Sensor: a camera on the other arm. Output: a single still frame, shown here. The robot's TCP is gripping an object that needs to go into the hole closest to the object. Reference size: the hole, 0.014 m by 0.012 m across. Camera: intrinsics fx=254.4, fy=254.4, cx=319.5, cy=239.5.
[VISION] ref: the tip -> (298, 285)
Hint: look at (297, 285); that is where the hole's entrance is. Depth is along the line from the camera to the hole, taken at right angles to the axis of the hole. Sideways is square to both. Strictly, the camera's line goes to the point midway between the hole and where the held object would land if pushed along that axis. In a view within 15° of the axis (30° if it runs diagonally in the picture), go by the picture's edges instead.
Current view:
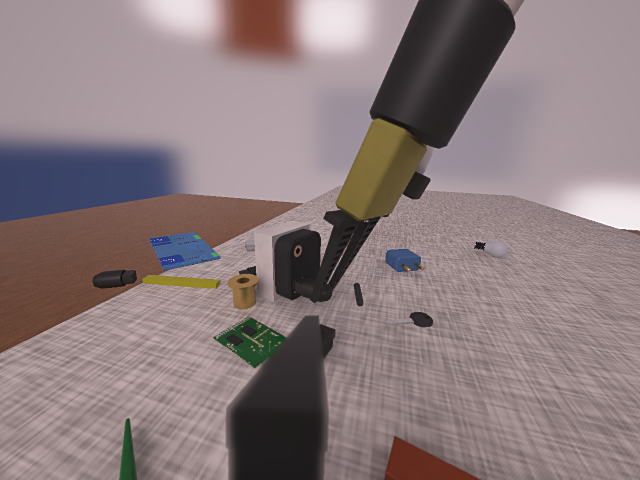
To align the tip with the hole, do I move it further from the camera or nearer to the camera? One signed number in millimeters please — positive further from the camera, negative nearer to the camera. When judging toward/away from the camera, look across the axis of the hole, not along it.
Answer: 0

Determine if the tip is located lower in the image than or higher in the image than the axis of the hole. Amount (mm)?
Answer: 0 mm

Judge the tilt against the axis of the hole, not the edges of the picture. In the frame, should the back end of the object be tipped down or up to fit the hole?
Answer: down

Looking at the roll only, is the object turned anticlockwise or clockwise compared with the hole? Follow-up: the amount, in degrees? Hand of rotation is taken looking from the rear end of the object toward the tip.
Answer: Unclear from this view: somewhere between 11° clockwise and 22° anticlockwise. A closer look or another angle would help.

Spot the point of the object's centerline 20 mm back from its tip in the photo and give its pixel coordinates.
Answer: (315, 290)

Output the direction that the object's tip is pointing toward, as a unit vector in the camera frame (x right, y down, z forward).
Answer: [-0.86, -0.15, 0.48]

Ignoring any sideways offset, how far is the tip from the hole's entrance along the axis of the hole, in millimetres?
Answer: 1 mm

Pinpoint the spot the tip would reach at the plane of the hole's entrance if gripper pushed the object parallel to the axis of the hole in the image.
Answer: (297, 285)

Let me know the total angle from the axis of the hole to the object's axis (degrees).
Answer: 4
